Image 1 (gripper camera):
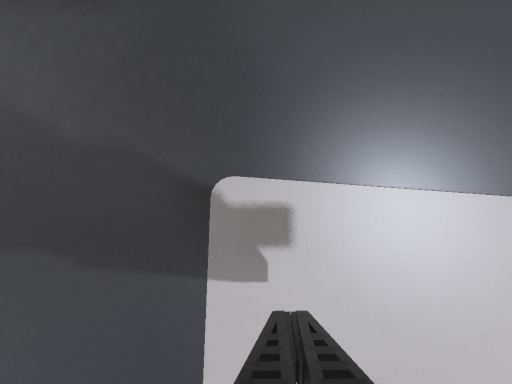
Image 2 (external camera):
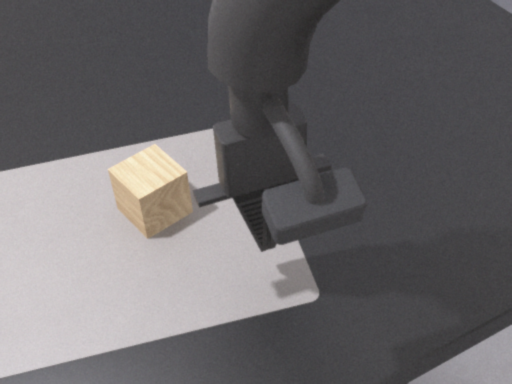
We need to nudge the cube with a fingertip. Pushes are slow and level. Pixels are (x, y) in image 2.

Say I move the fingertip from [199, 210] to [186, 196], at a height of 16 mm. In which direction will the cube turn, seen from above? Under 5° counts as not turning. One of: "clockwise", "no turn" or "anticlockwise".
anticlockwise
